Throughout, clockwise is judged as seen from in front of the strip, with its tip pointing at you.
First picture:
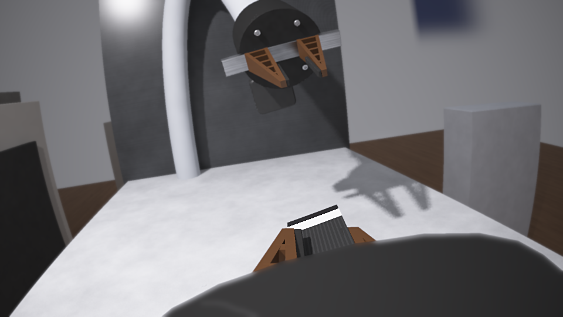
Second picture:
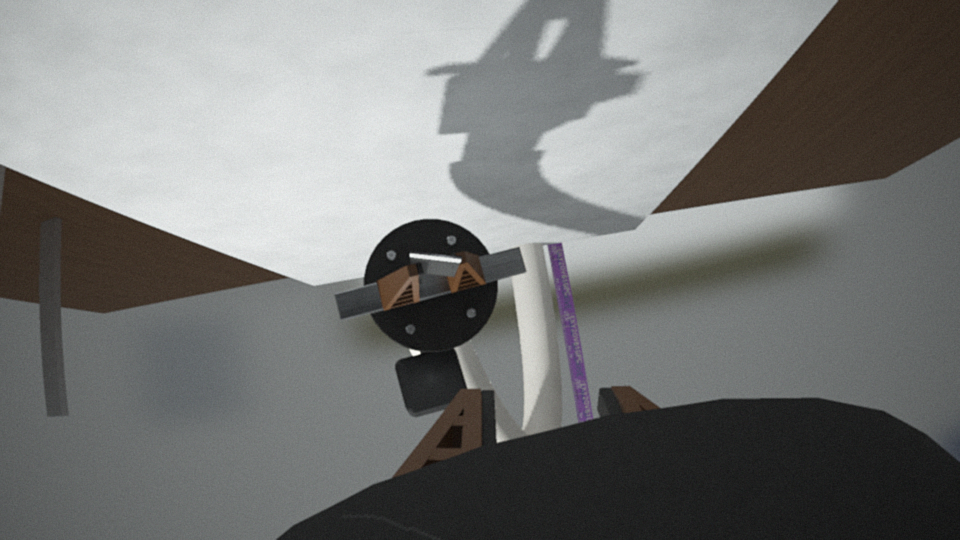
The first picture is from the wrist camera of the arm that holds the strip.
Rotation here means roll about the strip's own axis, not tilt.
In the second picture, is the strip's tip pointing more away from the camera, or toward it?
toward
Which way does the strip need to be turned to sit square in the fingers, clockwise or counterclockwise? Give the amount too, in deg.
counterclockwise, 21°
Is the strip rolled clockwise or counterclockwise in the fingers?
clockwise
